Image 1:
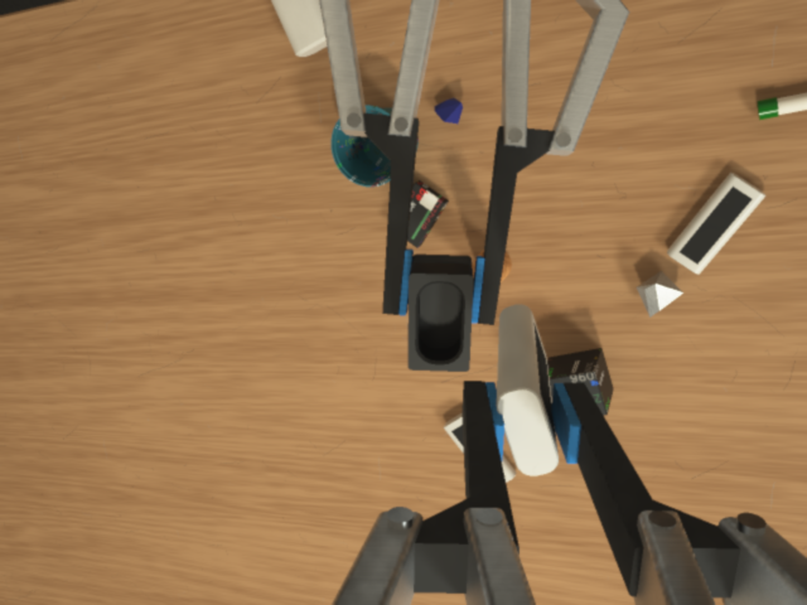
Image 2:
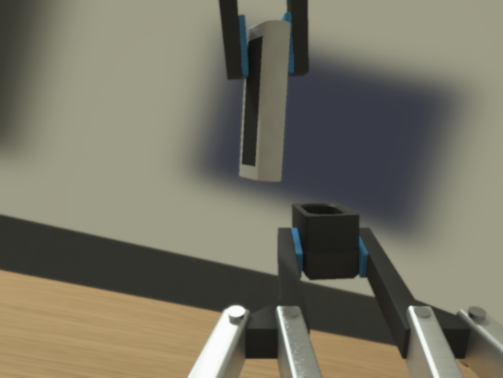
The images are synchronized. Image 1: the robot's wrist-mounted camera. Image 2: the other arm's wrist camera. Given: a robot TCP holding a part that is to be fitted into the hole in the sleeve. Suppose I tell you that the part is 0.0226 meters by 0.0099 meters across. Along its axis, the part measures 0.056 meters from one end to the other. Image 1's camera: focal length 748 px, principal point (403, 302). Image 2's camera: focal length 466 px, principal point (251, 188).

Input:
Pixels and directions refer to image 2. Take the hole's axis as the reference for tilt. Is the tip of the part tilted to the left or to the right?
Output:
The tip is tilted to the left.
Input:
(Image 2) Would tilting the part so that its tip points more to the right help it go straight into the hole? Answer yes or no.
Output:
yes
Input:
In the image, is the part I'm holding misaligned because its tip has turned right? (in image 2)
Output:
No
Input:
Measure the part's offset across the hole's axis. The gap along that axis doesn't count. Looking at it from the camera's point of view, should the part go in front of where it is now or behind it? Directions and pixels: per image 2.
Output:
behind
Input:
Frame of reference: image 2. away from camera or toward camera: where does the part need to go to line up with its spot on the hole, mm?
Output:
away from camera, 4.5 mm
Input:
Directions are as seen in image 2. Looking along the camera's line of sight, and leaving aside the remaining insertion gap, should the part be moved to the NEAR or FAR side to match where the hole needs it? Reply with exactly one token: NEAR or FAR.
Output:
FAR
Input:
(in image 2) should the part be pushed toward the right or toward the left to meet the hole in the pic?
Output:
toward the right
